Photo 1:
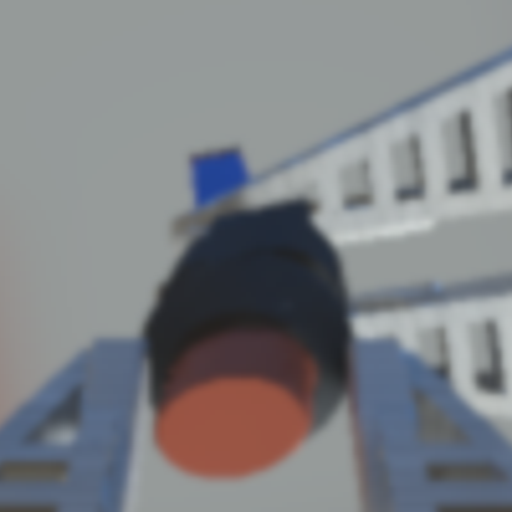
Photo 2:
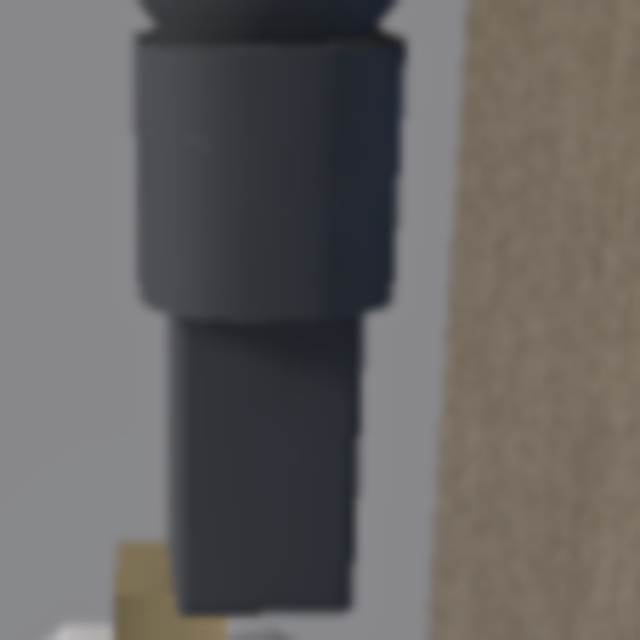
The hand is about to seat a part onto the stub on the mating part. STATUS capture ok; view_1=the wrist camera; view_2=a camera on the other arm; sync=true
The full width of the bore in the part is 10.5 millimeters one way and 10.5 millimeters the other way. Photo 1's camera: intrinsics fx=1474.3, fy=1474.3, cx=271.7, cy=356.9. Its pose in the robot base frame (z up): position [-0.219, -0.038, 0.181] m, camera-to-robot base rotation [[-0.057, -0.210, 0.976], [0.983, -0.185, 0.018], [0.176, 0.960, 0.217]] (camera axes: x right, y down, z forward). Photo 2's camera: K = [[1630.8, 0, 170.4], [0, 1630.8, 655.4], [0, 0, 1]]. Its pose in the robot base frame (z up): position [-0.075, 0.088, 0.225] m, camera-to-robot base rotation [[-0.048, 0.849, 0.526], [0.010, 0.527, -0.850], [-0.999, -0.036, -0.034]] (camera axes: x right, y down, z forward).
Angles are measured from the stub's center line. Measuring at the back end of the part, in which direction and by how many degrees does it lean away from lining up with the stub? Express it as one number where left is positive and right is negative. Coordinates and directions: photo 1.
+6°
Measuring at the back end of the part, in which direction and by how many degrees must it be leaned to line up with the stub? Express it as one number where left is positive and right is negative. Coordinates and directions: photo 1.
-6°
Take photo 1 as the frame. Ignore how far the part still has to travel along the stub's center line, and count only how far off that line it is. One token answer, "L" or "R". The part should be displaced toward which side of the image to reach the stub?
L
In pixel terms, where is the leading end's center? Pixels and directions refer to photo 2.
(257, 582)
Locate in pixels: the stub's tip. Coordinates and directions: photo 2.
(170, 567)
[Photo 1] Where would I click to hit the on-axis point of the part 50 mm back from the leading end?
(248, 350)
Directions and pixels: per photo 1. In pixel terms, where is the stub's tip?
(247, 306)
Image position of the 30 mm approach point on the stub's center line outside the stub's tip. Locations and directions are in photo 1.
(259, 359)
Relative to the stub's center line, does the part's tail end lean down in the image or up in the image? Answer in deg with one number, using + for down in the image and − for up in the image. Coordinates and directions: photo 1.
1
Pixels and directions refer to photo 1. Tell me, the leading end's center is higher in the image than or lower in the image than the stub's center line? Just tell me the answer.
Higher
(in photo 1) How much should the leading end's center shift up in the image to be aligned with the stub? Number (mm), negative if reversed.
-7.9
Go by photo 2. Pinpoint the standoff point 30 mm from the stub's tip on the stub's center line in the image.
(170, 224)
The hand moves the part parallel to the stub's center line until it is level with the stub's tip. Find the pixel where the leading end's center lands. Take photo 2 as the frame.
(257, 592)
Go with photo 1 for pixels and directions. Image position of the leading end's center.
(270, 253)
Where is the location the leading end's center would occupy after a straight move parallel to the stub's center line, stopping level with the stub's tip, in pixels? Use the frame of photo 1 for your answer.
(269, 252)
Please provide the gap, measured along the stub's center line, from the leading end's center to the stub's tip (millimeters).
0.9 mm
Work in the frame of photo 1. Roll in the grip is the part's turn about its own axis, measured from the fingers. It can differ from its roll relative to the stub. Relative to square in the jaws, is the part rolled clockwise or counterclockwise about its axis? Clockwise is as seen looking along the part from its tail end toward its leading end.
Counterclockwise
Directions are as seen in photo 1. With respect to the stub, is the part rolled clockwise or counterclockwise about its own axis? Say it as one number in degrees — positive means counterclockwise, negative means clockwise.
3
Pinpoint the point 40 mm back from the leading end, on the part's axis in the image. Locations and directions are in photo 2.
(265, 80)
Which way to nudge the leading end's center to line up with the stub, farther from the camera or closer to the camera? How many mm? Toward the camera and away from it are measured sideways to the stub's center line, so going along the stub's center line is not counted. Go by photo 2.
Farther, 4.3 mm
